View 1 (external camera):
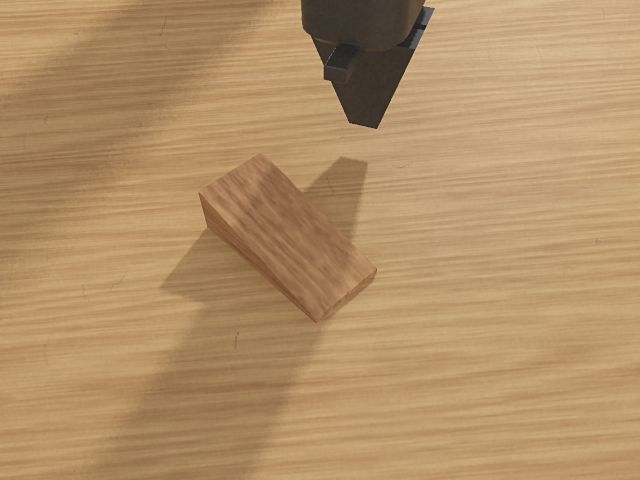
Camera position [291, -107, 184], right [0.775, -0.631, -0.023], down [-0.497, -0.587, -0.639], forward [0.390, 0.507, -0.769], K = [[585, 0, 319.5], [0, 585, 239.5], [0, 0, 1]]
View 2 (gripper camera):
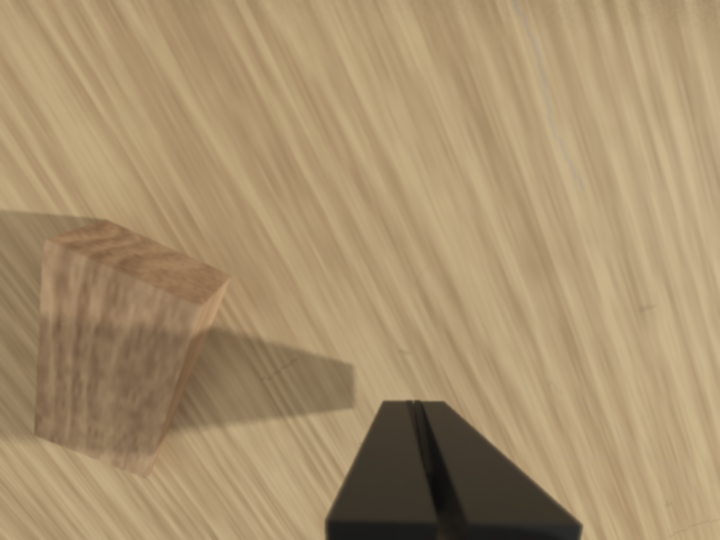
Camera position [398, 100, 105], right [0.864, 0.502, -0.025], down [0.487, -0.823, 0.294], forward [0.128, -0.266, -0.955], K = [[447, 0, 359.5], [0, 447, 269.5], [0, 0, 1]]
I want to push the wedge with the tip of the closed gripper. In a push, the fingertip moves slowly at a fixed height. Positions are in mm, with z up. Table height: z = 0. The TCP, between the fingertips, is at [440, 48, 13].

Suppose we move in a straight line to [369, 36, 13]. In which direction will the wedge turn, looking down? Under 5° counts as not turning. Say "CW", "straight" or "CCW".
CCW

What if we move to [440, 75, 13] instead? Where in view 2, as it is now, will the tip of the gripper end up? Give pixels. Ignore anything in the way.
[478, 331]

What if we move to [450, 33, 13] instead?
[414, 484]
